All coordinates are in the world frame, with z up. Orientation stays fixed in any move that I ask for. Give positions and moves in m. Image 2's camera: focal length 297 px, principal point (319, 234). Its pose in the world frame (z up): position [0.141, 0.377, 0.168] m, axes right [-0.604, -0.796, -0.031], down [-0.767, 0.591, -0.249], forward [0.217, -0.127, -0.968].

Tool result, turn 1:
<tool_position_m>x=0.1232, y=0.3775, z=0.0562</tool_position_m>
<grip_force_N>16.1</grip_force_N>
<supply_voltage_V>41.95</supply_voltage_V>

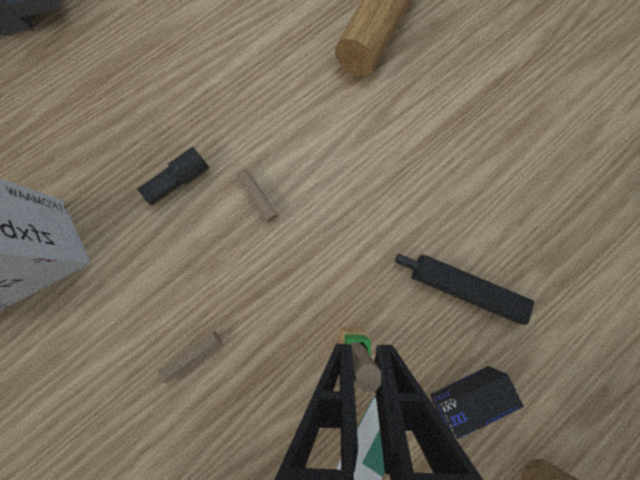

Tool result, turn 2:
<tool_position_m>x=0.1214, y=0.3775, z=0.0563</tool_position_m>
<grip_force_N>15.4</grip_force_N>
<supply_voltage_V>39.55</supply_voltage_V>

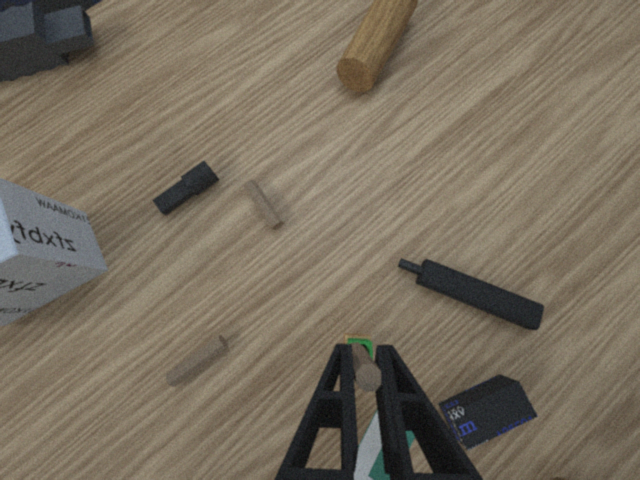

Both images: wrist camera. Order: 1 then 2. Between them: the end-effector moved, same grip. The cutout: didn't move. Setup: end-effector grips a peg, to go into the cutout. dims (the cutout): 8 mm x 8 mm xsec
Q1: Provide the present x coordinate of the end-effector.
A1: 0.1214 m
